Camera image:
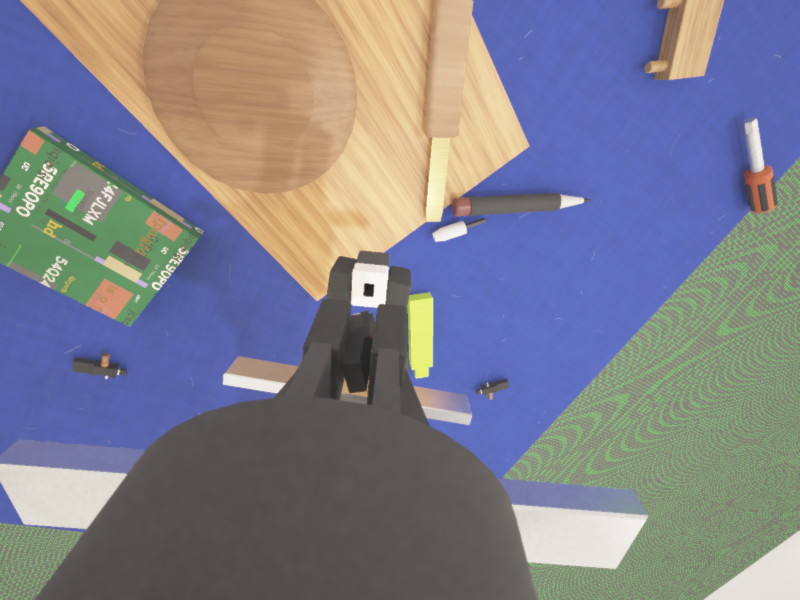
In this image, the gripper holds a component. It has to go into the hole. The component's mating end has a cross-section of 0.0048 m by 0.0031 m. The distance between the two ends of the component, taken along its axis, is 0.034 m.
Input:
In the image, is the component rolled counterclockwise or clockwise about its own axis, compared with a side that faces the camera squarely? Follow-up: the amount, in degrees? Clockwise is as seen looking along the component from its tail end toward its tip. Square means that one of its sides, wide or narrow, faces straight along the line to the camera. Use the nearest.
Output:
Counterclockwise, 21°

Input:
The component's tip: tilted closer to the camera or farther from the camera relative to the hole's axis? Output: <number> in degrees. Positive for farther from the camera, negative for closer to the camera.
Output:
0

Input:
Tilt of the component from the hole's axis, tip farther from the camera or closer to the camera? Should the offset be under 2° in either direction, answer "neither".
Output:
neither

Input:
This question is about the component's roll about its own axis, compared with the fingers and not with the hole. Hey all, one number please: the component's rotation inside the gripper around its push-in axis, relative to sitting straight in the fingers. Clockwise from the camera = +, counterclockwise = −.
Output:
-15°

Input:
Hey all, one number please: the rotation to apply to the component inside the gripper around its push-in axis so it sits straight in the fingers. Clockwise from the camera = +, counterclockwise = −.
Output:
15°

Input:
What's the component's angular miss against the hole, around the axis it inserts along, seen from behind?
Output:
15 degrees counterclockwise

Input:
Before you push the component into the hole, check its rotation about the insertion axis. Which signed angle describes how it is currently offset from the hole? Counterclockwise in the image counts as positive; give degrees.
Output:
+15°

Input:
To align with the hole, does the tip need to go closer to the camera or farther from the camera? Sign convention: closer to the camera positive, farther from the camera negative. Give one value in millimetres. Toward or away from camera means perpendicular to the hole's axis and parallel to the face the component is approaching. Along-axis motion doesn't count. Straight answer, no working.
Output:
3.8

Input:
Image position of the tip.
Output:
(365, 316)

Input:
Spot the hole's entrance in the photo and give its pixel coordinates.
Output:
(368, 290)

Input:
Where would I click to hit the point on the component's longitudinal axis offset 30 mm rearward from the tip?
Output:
(356, 369)

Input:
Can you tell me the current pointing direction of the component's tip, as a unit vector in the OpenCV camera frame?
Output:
[0.02, -0.46, 0.89]

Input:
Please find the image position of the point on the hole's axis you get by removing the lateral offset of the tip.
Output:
(365, 307)

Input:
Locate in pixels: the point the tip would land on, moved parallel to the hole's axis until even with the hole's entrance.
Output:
(369, 299)

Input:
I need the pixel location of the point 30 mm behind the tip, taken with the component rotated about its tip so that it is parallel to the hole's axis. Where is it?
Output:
(356, 369)
